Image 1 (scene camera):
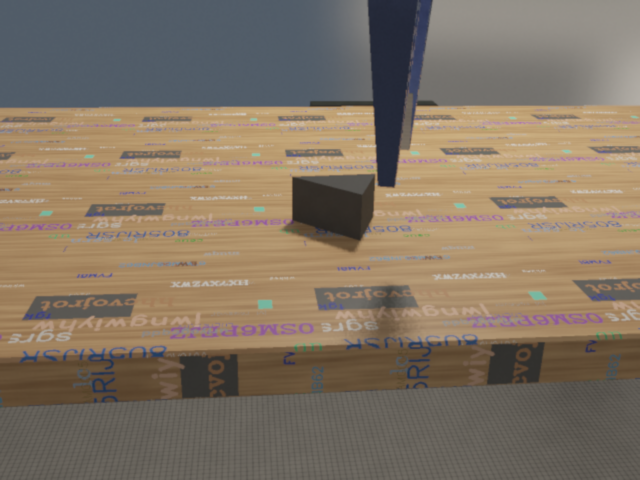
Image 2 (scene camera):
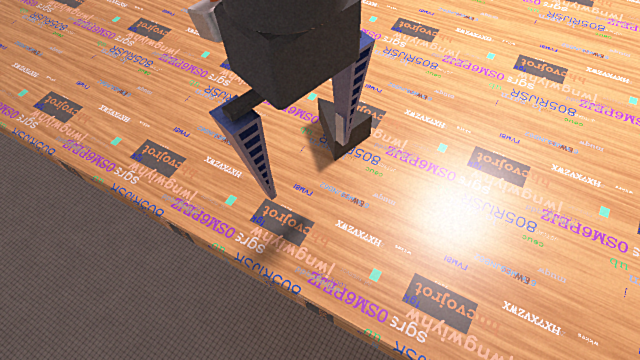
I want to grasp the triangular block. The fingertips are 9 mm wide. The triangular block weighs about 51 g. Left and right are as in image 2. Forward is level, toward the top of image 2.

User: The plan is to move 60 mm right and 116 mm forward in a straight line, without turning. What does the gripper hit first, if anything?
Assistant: Nothing
